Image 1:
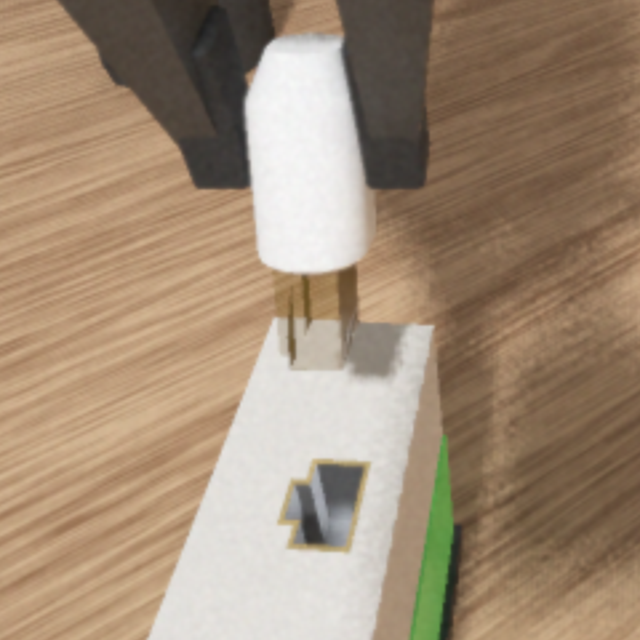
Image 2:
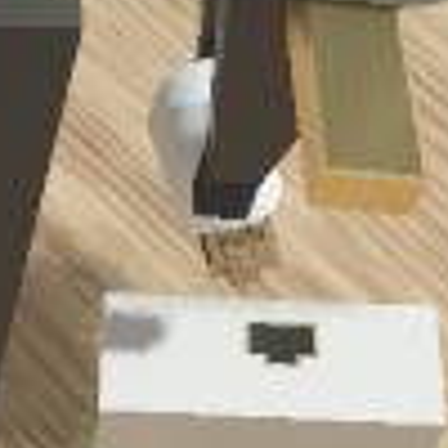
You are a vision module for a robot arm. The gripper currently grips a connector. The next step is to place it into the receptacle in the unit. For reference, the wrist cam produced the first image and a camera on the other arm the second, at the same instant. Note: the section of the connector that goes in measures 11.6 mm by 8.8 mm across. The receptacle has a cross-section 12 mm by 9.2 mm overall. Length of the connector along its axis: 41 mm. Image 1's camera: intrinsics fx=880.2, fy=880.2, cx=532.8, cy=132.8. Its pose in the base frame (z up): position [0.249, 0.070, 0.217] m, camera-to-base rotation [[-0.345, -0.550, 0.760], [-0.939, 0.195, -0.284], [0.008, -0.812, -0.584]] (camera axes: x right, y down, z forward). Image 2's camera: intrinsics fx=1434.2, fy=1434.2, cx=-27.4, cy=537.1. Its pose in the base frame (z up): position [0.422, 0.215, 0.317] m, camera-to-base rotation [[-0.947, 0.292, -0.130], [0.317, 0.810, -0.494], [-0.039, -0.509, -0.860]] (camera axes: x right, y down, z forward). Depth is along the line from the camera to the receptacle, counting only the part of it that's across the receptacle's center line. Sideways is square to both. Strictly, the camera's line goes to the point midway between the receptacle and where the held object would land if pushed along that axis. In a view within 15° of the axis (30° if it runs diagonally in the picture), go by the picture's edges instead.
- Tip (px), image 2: [244, 259]
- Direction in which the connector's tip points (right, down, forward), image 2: [0.33, 0.50, 0.80]

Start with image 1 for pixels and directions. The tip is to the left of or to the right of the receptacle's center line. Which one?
Right
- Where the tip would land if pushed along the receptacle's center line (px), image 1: [345, 444]

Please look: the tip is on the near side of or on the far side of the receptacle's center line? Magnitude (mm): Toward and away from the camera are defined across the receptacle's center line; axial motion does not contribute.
Far side, 8.6 mm

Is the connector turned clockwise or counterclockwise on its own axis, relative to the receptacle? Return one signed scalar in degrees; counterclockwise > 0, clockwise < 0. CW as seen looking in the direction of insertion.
3.3
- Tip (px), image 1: [326, 346]
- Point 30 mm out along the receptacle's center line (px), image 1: [298, 359]
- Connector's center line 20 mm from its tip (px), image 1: [317, 207]

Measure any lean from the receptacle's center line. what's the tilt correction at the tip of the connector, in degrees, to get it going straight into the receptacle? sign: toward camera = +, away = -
-16.1°

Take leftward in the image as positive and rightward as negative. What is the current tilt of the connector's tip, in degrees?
6.4°

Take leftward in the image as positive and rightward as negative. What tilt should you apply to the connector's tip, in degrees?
-6.4°
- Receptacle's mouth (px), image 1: [330, 503]
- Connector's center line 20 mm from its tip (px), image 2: [222, 179]
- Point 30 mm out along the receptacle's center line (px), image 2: [307, 226]
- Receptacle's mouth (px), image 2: [281, 339]
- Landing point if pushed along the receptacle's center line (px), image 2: [230, 337]
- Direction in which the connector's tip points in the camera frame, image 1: [-0.02, 0.95, 0.32]
